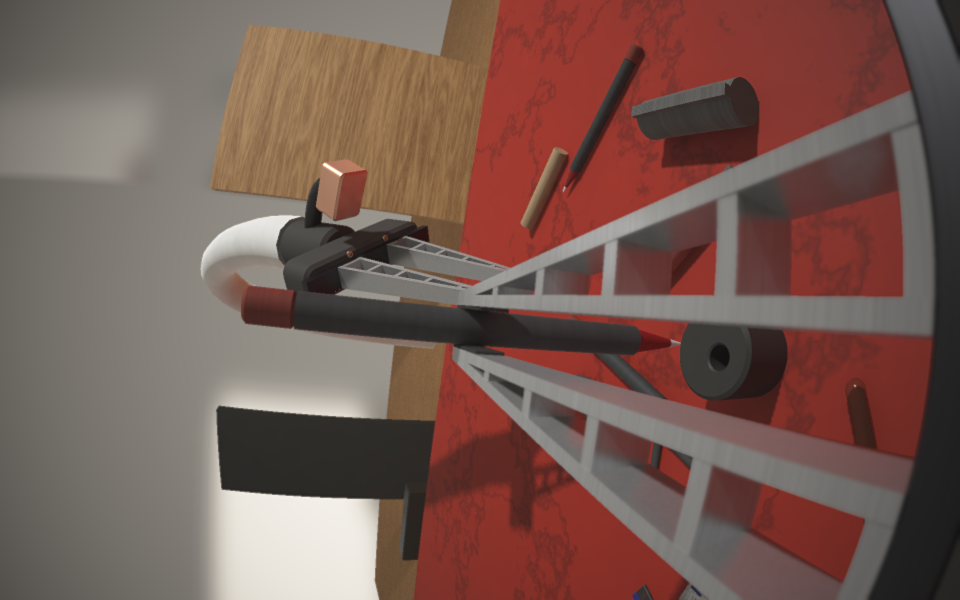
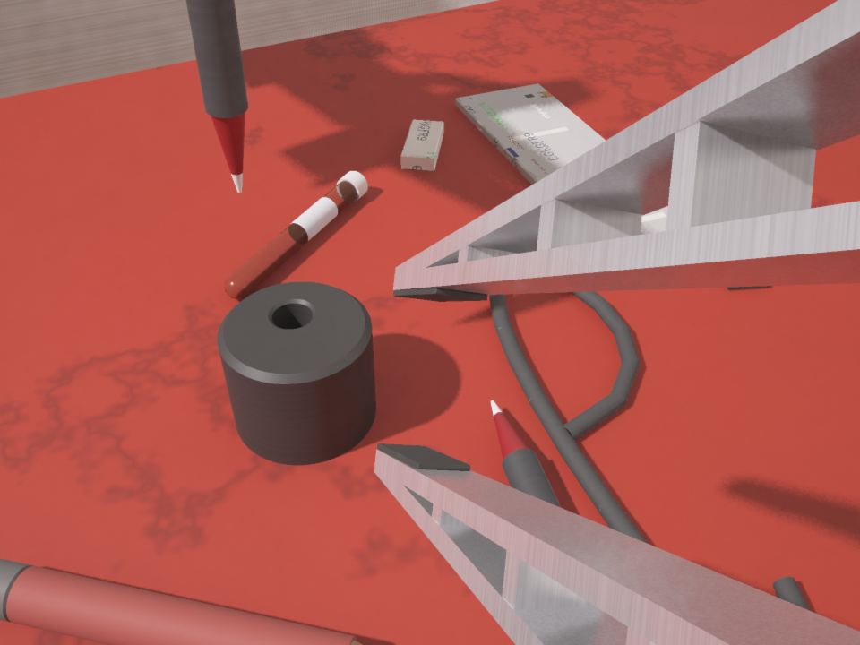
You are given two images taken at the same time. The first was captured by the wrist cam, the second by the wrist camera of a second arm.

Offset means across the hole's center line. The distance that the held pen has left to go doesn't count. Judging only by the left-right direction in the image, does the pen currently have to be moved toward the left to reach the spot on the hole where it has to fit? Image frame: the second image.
No
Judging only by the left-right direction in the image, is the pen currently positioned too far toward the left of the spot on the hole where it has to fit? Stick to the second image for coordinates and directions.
Yes
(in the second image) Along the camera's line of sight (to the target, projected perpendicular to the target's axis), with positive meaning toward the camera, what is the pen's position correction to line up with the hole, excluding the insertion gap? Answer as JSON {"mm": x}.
{"mm": 6.9}
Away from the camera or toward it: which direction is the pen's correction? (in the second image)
Toward the camera.
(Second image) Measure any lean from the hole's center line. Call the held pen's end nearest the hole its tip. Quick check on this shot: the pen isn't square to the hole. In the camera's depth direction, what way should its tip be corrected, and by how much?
Toward the camera, 2°
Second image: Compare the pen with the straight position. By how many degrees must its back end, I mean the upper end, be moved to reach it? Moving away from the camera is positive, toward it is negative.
+2°
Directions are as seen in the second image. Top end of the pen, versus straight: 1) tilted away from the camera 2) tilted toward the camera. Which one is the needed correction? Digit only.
1
